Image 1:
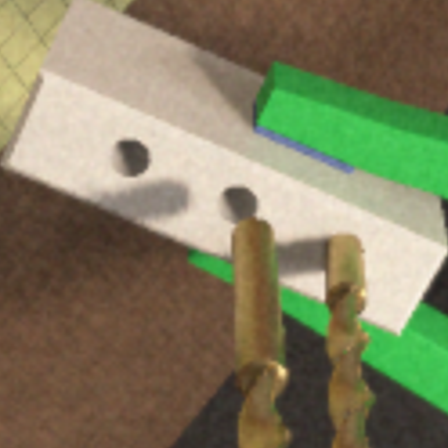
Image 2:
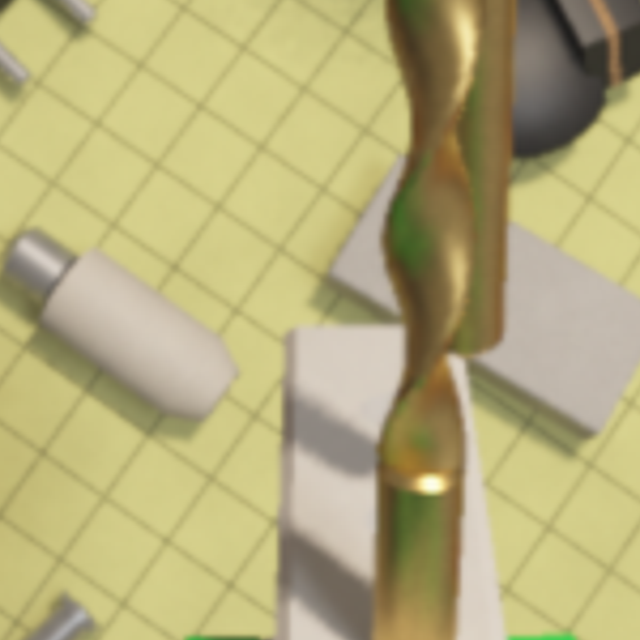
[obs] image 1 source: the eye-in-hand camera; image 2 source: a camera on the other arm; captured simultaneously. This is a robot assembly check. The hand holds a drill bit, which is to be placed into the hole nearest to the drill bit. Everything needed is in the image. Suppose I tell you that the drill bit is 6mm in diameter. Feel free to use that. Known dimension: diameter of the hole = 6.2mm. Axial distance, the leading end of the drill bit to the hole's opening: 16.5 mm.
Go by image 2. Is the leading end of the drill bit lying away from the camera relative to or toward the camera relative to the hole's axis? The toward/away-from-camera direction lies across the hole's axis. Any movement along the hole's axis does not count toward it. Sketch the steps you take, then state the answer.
Image 2: leading end at [463, 340], hole at [403, 520]
Image 1: leading end at [253, 234], hole at [237, 204]
Let g be the gap along the axis, d the offset away from image 2's camera, and s the offset to the right in image 2
s ≈ 4.0 mm
In image 2 it looks 13.3 mm out along the axis: 0.84 g + 0.55 d - 0.01 s = 13.3
In image 1 it looks 2.5 mm across the axis (right is positive): -0.91 d + 0.42 s = 2.5
Solving: g = 16.5 mm, d = -0.9 mm
Answer: toward

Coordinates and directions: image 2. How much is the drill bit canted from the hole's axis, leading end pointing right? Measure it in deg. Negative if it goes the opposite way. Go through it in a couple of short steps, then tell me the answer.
Leading end at [463, 340]
10 mm back along its center line: [466, 219]
If it were straight, that would be at [468, 215]
The difference has a component of 2.1 px left
At about 14.14 px/mm, that's 2.1 / 14.14 = 0.1 mm
Its back end leans asin(0.1 / 10) = 1° that way, so its leading end points right
Answer: 1

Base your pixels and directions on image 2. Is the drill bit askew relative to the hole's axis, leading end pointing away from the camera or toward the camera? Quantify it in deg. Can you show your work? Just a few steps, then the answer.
Leading end at [463, 340]
10 mm back along its center line: [466, 219]
If it were straight, that would be at [468, 215]
The difference has a component of 4.0 px toward the camera
At about 5.61 px/mm, that's 4.0 / 5.61 = 0.7 mm
Its back end leans asin(0.7 / 10) = 4° that way, so its leading end points away from the camera
Answer: away, 4°
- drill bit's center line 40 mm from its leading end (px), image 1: [262, 401]
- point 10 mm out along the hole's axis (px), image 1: [235, 234]
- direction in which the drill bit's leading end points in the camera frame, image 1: [-0.02, -0.51, 0.86]
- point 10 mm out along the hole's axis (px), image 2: [407, 409]
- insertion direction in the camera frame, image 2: [0.00, 0.88, 0.48]
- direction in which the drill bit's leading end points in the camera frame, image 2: [0.02, 0.84, 0.54]
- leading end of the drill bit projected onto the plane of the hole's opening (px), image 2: [454, 528]
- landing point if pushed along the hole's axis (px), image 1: [256, 186]
